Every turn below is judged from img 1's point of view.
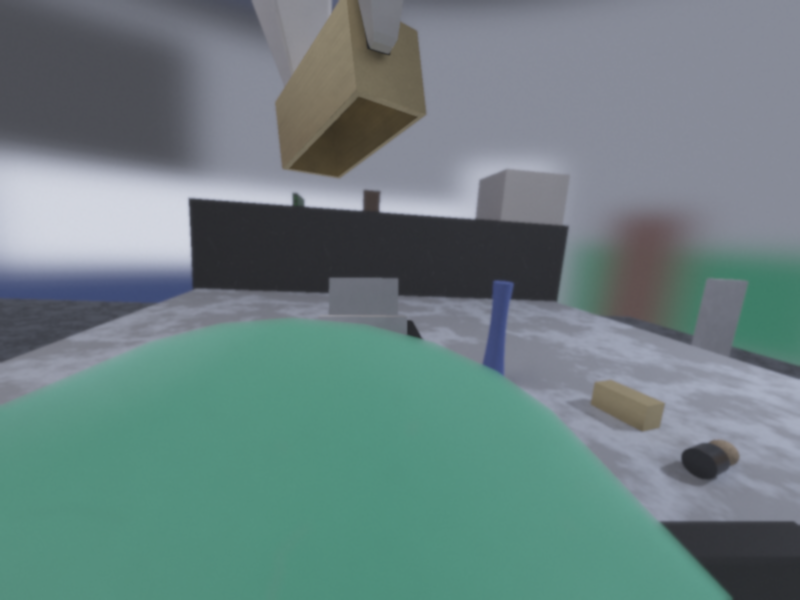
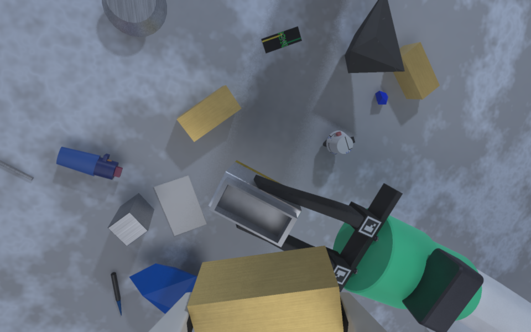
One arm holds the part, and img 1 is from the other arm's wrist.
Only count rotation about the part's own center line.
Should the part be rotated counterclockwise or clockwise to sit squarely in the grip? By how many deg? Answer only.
Counterclockwise, 9°
